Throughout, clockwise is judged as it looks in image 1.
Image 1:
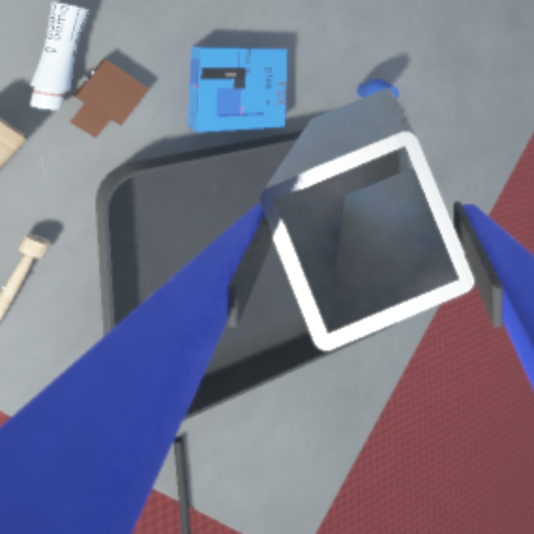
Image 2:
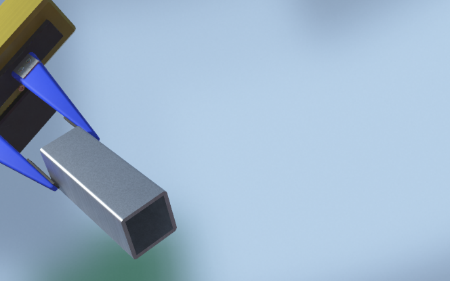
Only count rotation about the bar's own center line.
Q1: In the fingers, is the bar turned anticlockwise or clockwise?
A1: anticlockwise
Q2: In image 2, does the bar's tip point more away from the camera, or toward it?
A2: toward
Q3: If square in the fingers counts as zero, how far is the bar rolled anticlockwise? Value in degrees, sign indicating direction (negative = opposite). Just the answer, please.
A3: +22
